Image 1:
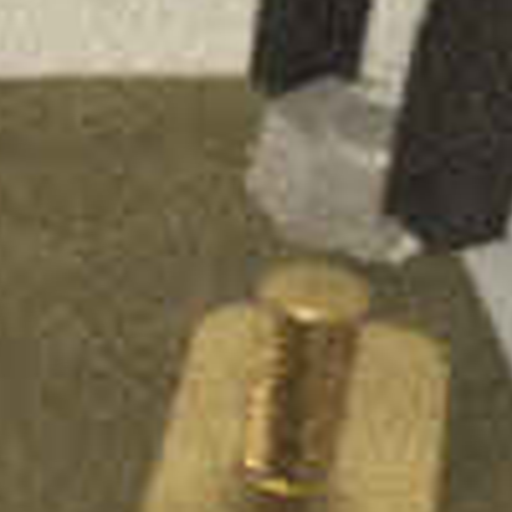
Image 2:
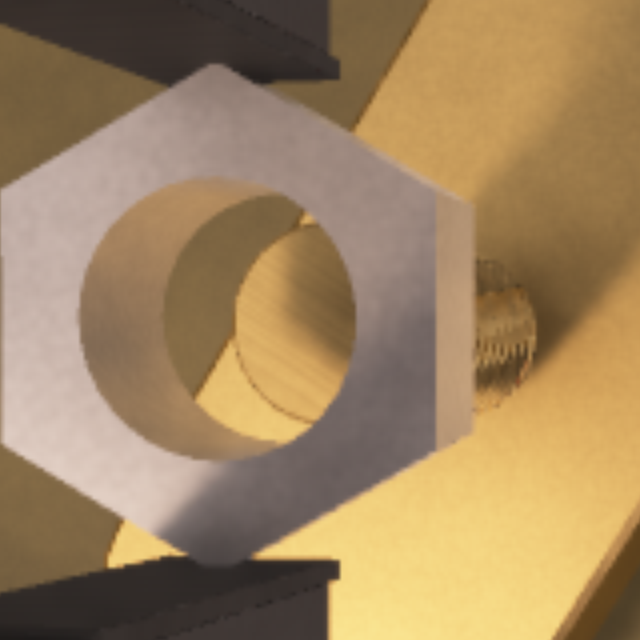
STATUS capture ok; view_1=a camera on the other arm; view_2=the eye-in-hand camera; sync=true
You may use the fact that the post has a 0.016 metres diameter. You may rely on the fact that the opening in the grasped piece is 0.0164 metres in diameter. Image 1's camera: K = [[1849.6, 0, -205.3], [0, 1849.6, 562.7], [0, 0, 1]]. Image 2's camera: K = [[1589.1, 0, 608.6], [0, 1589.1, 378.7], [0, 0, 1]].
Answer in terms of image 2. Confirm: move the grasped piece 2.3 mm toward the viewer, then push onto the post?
Not yet. That move goes the wrong way. Swing the grasped piece's rear end 8° away from the viewer, pivoting on its leading end. Shift the grasped piece 2.3 mm away from the viewer. Then slide it straight on.
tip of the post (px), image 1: (315, 288)
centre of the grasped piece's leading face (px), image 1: (344, 210)
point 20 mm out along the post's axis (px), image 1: (337, 167)
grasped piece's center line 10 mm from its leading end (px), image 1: (366, 148)
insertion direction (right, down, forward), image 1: [0.02, 0.77, 0.64]
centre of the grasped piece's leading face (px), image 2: (283, 318)
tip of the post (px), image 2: (325, 323)
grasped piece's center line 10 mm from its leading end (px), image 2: (236, 319)
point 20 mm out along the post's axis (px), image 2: (201, 312)
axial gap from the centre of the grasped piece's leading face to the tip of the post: 12.9 mm
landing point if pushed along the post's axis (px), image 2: (355, 324)
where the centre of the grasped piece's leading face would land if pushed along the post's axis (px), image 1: (330, 286)
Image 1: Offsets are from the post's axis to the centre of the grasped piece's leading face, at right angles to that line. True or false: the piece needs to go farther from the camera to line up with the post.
False
